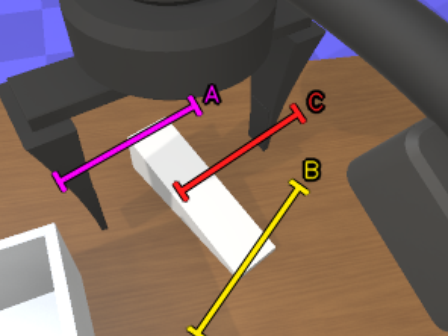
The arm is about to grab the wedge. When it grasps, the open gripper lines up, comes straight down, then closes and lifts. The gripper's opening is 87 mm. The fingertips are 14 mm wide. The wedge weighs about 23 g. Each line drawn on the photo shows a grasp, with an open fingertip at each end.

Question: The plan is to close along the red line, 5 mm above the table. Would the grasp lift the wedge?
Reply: No.
